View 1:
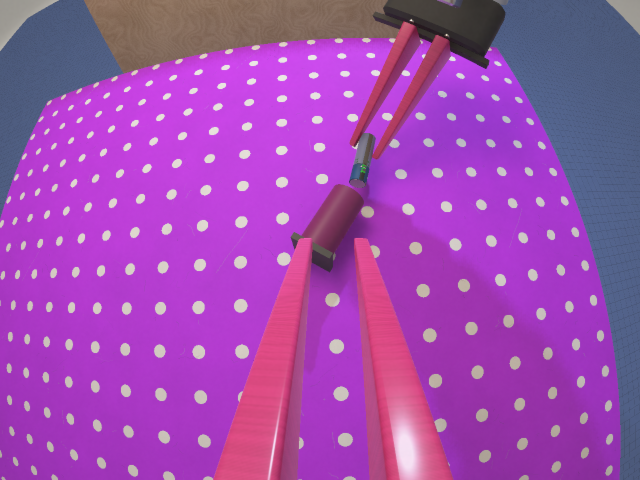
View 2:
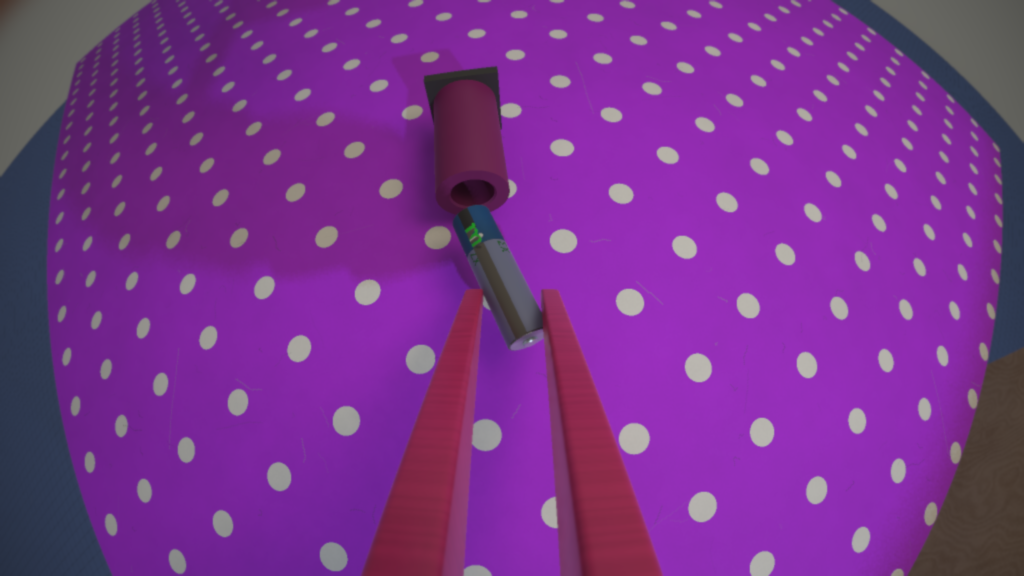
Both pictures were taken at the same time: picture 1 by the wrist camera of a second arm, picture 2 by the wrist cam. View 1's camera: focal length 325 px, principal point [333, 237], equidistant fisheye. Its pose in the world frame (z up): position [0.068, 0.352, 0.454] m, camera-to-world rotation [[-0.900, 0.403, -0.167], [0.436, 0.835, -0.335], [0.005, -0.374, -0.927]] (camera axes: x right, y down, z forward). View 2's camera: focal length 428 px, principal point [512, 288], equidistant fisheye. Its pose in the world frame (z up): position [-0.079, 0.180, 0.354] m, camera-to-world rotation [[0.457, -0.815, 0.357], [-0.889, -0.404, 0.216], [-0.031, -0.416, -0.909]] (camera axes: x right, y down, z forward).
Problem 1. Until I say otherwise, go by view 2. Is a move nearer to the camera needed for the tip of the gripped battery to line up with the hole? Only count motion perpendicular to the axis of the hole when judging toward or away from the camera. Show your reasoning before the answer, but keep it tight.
View 2: tip at [470, 217], hole at [472, 194]
View 1: tip at [357, 183], hole at [348, 195]
Let g be the gap along the axis, d the offset away from view 2's camera, and s the offset to the right in view 2
s ≈ -1.5 mm
In view 2 it looks 8.1 mm out along the axis: 0.79 g + 0.61 d = 8.1
In view 1 it looks 12.4 mm out along the axis: 0.89 g - 0.43 d - 0.13 s = 12.4
Solving: g = 12.4 mm, d = -2.8 mm
Answer: No
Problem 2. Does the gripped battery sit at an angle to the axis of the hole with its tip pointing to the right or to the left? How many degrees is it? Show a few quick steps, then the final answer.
Tip at [470, 217]
50 mm back along its center line: [529, 340]
If it were straight, that would be at [483, 352]
The difference has a component of 46.8 px to the right
At about 3.25 px/mm, that's 46.8 / 3.25 = 14.4 mm
Its tail end leans asin(14.4 / 50) = 17° that way, so its tip points to the left
Answer: 17° left
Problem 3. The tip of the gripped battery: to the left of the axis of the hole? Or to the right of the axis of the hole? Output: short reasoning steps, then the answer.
Tip at [470, 217], hole at [472, 194]
Gap along the axis ≈ 12.3 mm
Pushed straight in, it lands at [468, 190]
Its miss has a component of 4.0 px to the left
Scale that way ≈ 2.66 px/mm
Offset = 4.0 / 2.66 = 1.5 mm
Answer: Left
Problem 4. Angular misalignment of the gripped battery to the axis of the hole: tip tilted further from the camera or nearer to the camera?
Further
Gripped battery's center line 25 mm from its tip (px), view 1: [363, 159]
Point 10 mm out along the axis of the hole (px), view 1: [354, 186]
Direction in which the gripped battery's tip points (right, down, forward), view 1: [-0.23, 0.91, -0.36]
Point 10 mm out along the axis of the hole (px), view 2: [474, 216]
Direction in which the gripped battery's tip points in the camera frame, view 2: [-0.40, -0.82, 0.40]
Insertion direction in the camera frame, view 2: [-0.12, -0.90, 0.42]
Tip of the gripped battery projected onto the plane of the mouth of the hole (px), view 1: [350, 195]
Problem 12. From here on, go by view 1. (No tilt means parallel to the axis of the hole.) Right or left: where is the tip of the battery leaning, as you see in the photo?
right
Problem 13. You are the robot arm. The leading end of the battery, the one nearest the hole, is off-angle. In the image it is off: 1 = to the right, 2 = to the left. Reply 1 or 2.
1
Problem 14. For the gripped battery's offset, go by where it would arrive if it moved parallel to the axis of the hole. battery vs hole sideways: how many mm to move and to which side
0.7 mm, left
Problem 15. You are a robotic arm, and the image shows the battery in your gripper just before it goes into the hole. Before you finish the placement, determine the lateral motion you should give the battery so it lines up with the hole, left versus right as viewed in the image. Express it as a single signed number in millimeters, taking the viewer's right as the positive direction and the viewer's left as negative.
-0.7 mm
